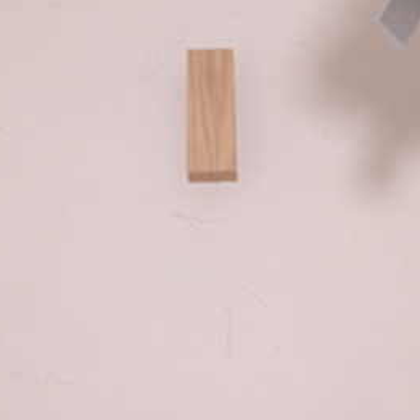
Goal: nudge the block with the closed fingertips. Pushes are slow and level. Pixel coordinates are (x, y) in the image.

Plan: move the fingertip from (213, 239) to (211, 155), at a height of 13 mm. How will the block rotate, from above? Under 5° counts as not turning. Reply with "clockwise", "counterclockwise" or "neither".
neither
